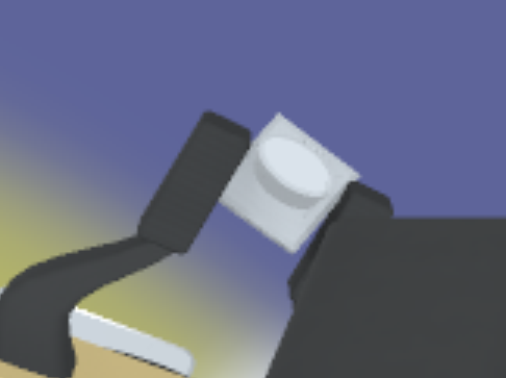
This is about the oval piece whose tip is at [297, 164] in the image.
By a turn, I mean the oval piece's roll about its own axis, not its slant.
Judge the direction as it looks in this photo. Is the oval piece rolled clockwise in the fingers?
yes

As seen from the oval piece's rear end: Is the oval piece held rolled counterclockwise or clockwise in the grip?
counterclockwise
